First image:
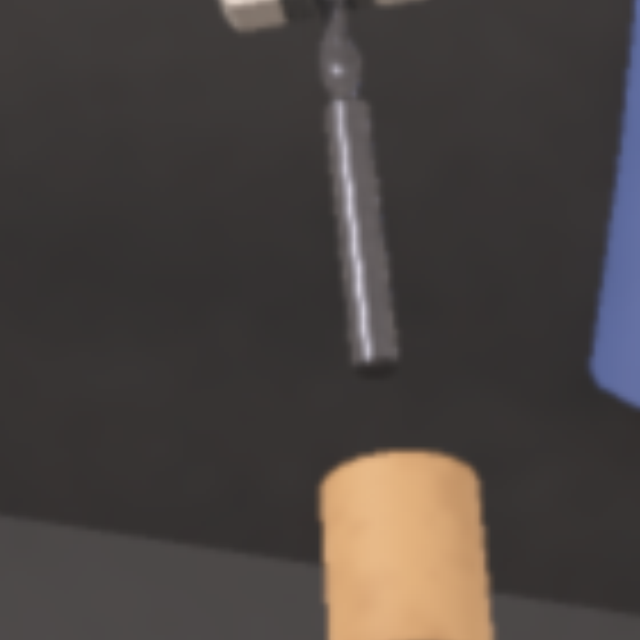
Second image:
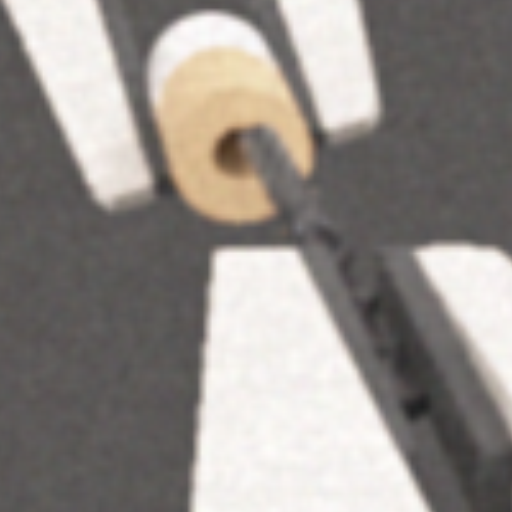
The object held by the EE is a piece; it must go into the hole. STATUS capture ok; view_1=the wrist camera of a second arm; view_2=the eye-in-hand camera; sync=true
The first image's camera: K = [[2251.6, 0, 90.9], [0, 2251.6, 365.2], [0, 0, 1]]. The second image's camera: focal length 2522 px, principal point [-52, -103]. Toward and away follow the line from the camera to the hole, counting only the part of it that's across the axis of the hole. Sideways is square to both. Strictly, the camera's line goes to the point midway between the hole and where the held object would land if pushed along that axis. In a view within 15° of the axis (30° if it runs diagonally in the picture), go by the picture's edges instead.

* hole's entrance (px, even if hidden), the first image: [399, 488]
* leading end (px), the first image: [376, 371]
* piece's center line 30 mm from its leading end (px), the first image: [341, 62]
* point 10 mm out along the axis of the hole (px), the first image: [390, 374]
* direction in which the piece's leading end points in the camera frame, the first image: [0.04, 0.86, -0.51]
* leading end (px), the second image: [260, 141]
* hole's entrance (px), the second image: [240, 154]
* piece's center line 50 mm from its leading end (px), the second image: [389, 370]
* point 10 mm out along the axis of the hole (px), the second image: [254, 190]
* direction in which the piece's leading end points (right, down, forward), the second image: [-0.04, -0.19, 0.98]
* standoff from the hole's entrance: 8.4 mm
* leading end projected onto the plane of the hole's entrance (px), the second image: [248, 113]
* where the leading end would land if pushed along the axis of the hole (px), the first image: [383, 468]

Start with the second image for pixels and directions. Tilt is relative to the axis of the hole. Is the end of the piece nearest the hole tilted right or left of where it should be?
left

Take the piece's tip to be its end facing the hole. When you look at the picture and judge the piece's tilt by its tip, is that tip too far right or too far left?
The tip is too far left.

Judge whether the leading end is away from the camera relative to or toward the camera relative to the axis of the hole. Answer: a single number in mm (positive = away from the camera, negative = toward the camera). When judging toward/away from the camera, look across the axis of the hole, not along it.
-3.1

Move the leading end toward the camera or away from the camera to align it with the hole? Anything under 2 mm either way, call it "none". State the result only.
away

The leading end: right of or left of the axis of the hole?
right

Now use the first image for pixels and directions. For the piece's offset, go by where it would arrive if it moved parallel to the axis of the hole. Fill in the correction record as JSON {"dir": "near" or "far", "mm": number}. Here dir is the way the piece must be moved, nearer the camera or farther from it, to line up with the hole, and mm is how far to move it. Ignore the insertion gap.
{"dir": "far", "mm": 3.5}
